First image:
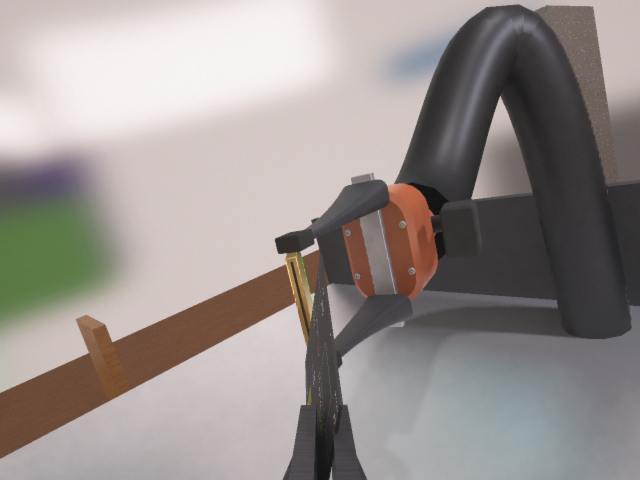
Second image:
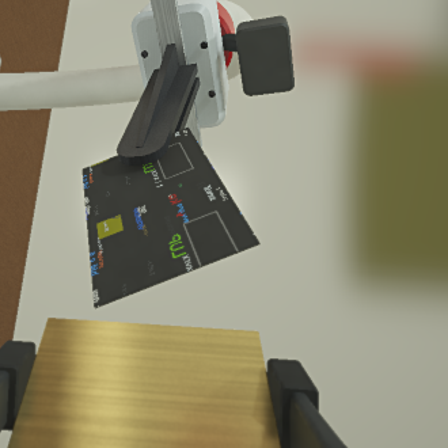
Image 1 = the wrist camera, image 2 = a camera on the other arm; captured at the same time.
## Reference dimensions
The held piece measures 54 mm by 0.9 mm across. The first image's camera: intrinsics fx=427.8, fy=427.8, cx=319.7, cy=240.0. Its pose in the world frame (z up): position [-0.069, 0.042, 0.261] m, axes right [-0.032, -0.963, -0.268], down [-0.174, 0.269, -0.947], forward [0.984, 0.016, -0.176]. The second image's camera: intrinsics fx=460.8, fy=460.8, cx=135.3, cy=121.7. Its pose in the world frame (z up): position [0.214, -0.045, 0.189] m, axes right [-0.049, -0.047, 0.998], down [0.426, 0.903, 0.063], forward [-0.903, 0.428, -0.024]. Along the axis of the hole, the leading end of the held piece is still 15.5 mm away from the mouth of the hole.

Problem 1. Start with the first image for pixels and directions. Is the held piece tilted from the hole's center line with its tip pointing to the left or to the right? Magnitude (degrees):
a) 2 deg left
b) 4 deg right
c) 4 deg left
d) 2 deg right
a
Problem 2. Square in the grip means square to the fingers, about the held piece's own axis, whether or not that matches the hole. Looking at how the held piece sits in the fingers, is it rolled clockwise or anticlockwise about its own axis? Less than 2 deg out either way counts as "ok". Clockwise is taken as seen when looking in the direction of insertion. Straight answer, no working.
Clockwise
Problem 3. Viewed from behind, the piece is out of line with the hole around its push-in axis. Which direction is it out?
Clockwise
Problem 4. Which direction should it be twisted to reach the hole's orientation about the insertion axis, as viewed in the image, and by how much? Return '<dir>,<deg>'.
counterclockwise,20
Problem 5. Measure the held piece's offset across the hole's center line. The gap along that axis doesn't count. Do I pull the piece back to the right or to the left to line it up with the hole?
left
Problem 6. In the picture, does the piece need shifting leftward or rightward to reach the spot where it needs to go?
It needs shifting leftward.
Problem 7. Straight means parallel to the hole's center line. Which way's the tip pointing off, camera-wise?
Toward the camera.
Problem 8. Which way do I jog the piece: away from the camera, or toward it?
away
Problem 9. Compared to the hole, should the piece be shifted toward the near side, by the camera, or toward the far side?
Toward the far side, 8.1 mm.
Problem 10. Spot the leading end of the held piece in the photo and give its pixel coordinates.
(313, 310)
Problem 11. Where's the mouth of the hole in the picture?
(304, 317)
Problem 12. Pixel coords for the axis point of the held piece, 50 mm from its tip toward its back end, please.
(318, 390)
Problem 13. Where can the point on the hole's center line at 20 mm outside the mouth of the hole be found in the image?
(304, 332)
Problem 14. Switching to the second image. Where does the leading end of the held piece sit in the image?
(177, 276)
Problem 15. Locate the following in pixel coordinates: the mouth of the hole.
(151, 329)
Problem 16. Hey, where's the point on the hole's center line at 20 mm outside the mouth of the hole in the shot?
(154, 277)
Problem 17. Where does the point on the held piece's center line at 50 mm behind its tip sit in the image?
(148, 188)
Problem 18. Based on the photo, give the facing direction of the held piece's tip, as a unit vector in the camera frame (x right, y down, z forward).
[0.15, 0.40, -0.91]
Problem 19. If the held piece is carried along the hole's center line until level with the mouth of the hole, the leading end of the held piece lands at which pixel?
(177, 317)
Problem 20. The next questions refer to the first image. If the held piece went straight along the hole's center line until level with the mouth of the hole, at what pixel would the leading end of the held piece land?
(312, 300)
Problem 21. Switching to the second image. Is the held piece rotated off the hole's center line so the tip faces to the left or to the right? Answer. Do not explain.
Right
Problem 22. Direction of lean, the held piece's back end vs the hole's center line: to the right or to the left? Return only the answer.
Left
